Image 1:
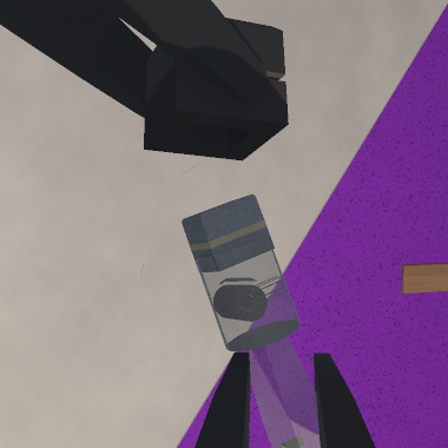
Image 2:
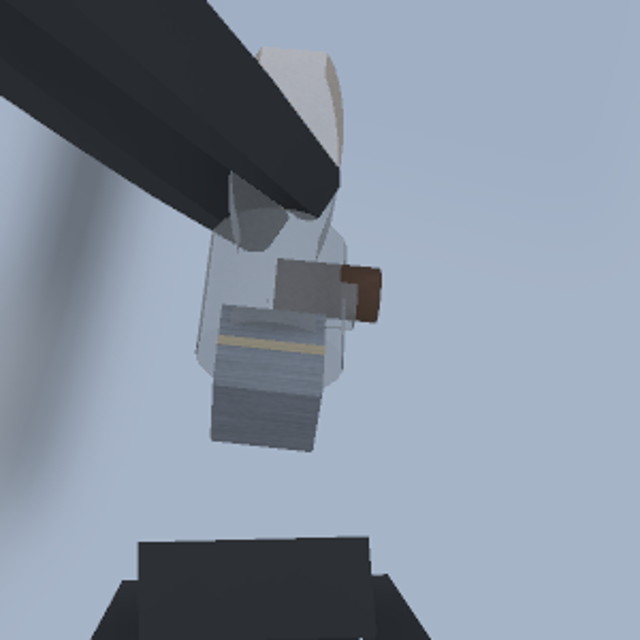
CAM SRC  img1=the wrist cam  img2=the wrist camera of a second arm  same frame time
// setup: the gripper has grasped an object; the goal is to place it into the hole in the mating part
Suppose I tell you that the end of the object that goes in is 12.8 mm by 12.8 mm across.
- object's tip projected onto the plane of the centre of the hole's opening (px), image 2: [271, 546]
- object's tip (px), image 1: [216, 206]
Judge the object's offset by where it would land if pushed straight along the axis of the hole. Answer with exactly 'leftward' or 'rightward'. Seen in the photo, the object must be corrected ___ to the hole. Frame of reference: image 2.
leftward
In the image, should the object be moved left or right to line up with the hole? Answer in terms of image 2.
Left
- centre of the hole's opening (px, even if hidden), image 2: [252, 546]
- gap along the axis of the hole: 14.6 mm
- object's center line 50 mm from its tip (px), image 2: [287, 134]
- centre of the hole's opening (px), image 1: [212, 137]
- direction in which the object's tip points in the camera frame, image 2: [-0.14, 0.71, -0.69]
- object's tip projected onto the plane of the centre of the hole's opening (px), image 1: [215, 141]
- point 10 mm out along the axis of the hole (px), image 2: [247, 457]
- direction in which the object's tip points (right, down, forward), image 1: [-0.34, -0.93, 0.13]
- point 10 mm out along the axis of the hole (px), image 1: [213, 182]
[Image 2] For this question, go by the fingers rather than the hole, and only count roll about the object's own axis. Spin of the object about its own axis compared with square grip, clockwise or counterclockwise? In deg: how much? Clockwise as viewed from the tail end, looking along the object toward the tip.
clockwise, 26°
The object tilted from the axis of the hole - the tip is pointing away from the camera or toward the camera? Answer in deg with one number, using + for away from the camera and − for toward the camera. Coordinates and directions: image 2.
-24
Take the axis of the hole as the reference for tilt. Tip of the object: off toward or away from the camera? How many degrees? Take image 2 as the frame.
Toward, 24°
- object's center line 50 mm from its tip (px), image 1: [302, 444]
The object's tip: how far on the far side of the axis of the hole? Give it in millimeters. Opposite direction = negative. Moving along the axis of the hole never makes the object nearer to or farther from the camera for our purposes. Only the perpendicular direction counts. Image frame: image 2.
1.5
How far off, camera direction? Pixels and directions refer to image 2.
1.5 mm too far from the camera.
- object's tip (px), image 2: [264, 419]
